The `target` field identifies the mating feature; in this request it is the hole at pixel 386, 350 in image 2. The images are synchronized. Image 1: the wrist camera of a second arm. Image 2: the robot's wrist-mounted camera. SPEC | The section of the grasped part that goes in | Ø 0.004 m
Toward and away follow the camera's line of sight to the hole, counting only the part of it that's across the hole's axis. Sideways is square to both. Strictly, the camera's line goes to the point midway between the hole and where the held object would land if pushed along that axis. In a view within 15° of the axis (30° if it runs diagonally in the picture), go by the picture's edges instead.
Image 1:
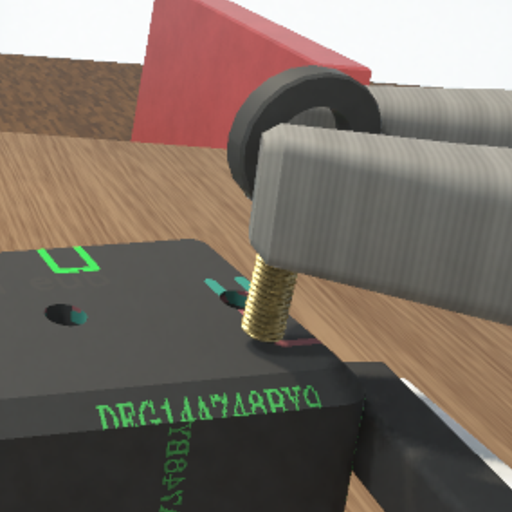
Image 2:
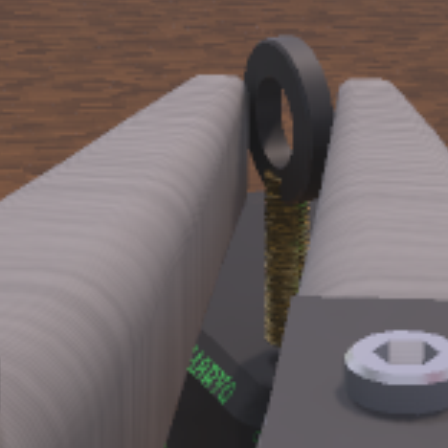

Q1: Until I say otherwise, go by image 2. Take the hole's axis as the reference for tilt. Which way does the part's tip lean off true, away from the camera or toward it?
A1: Away

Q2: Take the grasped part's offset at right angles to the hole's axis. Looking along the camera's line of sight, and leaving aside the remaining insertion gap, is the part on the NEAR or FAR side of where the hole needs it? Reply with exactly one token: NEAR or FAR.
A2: NEAR

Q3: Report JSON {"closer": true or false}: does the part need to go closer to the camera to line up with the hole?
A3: {"closer": false}

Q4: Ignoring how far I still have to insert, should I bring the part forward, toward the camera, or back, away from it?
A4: I should bring it back.

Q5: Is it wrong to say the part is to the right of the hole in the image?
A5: Yes
